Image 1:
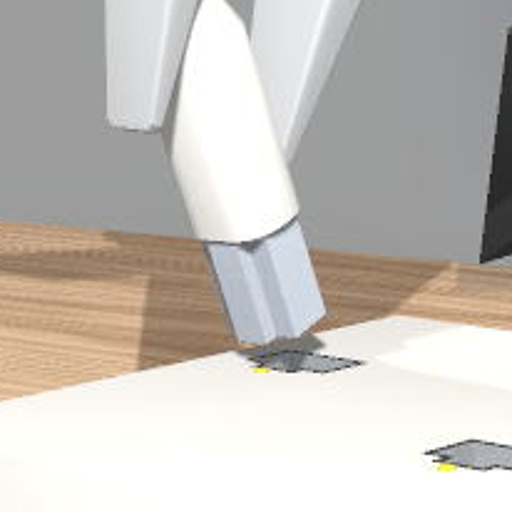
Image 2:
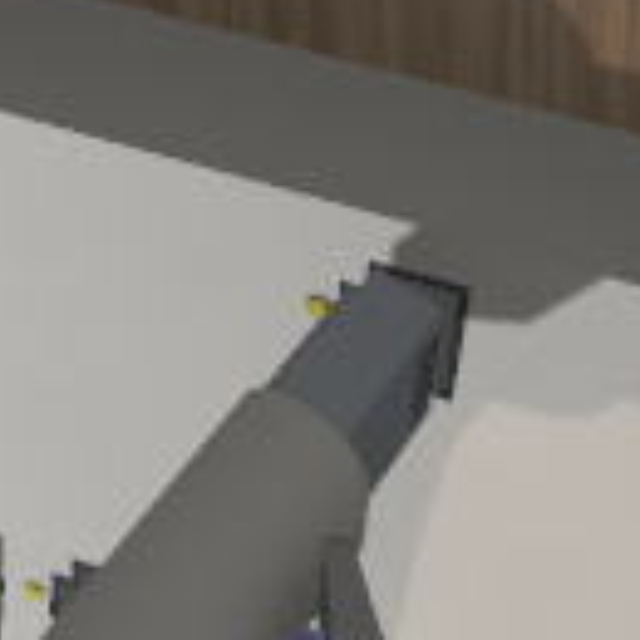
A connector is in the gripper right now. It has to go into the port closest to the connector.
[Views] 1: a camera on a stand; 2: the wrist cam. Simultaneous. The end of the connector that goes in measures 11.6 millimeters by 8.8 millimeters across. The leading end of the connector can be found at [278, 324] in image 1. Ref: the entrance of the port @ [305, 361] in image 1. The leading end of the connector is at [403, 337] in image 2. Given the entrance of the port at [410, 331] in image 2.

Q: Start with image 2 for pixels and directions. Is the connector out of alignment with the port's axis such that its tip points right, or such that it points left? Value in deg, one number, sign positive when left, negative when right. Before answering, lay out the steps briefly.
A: Tip at [403, 337]
20 mm back along its center line: [267, 516]
If it were straight, that would be at [357, 567]
The difference has a component of 98.9 px left
At about 13.78 px/mm, that's 98.9 / 13.78 = 7.2 mm
Its tail end leans asin(7.2 / 20) = 21° that way, so its tip points right
Answer: -21
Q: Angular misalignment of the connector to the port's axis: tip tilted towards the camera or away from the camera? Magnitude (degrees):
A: Away, 1 degree
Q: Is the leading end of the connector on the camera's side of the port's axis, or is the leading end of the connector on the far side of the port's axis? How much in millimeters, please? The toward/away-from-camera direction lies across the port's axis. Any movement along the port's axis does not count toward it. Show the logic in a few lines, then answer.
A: Image 2: tip at [403, 337], port at [410, 331]
Image 1: tip at [278, 324], port at [305, 361]
Let g be the gap along the axis, d the offset away from image 2's camera, and s the offset to the right in image 2
s ≈ -0.5 mm
In image 2 it looks 0.6 mm out along the axis: 0.77 g + 0.64 d = 0.6
In image 1 it looks 5.0 mm out along the axis: 0.98 g - 0.14 d + 0.14 s = 5.0
Solving: g = 4.5 mm, d = -4.5 mm
Answer: Camera's side, 4.5 mm
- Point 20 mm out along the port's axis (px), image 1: [304, 210]
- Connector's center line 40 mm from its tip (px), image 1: [193, 49]
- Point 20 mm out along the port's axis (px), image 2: [367, 550]
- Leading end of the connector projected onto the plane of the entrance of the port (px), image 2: [412, 294]
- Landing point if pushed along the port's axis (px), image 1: [279, 357]
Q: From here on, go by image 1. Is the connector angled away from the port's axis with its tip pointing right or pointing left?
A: Right
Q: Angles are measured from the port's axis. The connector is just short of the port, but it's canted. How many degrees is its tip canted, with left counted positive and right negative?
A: -15°
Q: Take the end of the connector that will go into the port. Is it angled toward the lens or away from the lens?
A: Away from the lens
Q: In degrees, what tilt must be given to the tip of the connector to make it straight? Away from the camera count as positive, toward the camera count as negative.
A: -15°
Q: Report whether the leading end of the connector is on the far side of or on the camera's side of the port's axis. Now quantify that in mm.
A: Far side, 2.8 mm
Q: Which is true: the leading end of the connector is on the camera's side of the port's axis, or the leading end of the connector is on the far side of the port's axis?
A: Far side
